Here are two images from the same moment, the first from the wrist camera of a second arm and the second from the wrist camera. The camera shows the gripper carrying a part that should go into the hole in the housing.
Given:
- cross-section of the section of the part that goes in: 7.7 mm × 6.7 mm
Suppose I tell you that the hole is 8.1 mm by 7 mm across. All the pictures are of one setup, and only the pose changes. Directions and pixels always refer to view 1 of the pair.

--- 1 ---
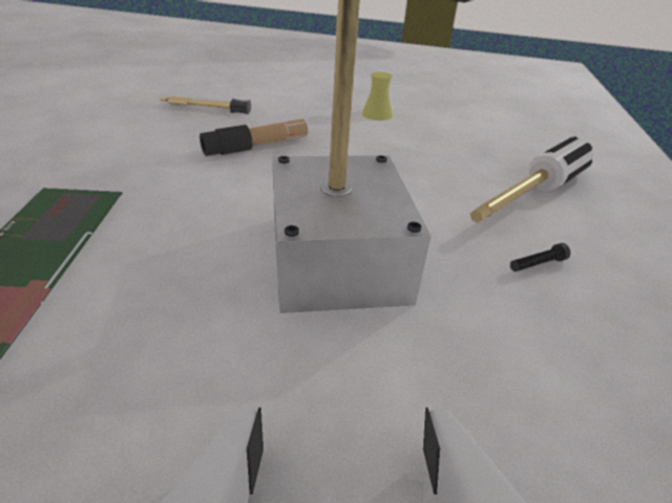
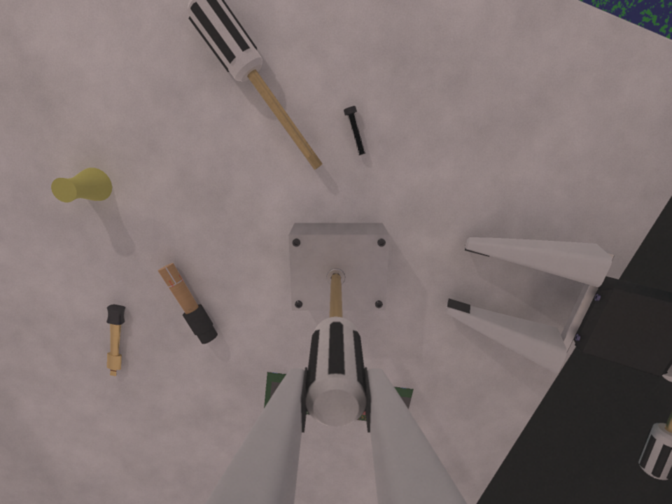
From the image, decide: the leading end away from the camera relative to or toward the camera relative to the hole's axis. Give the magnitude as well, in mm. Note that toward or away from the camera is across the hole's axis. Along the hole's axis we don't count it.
0 mm
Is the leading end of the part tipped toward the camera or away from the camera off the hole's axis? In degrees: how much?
0.0°
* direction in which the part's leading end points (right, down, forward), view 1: [-0.07, 0.79, 0.61]

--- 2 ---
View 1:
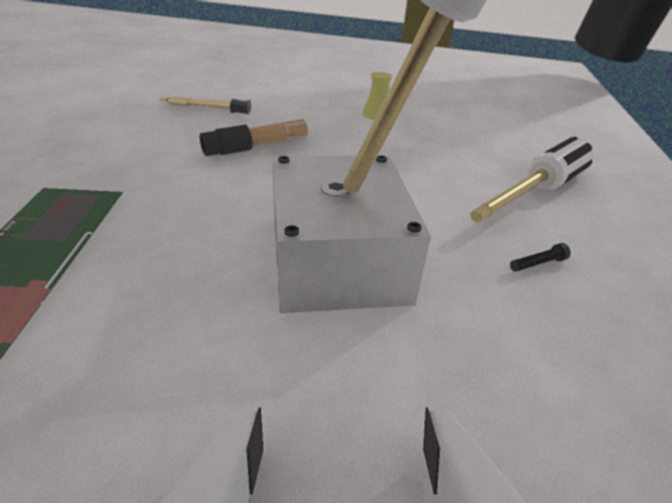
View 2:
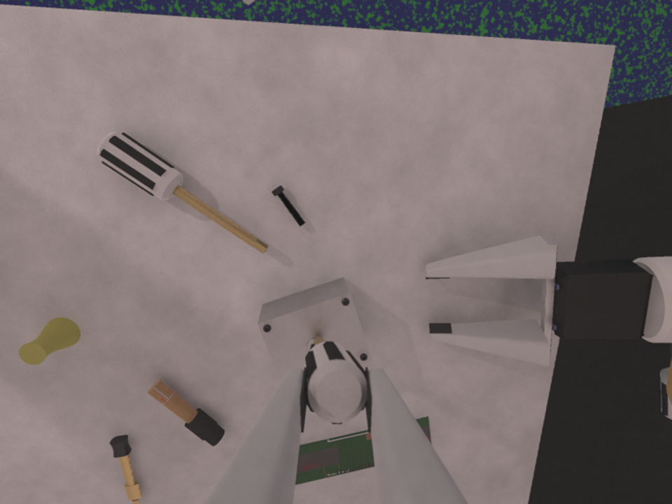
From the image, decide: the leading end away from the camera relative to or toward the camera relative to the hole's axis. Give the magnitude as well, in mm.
toward, 3 mm
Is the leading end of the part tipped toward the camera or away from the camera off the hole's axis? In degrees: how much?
away, 2.7°
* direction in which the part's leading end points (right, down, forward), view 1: [-0.39, 0.70, 0.60]

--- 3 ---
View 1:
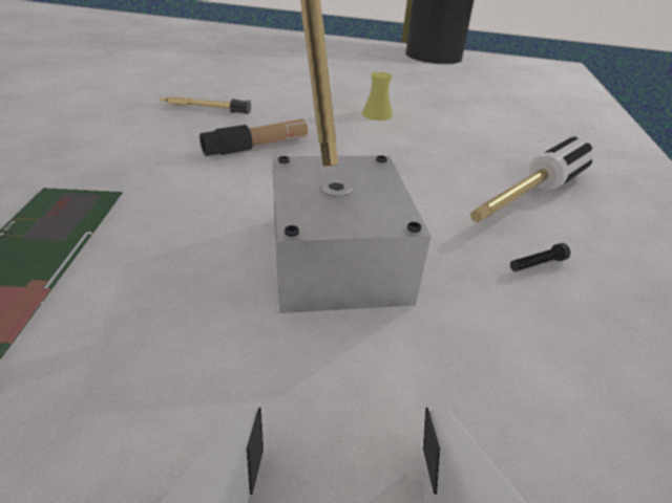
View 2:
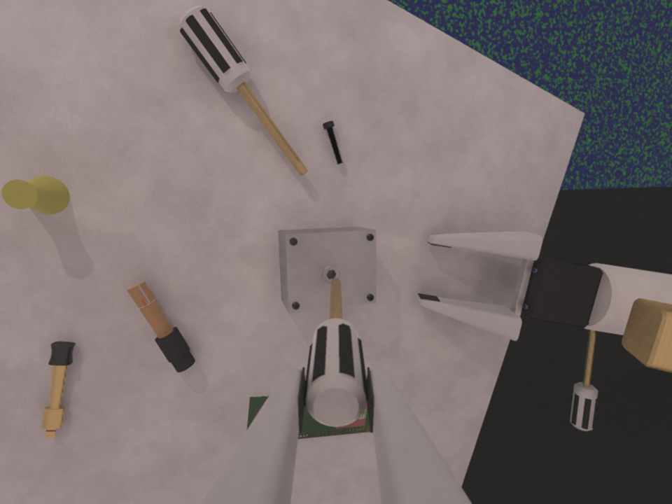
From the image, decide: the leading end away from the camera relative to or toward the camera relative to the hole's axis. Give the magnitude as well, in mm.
toward, 1 mm
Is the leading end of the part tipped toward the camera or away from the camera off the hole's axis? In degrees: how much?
toward, 16.3°
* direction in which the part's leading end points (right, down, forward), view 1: [0.11, 0.93, 0.36]
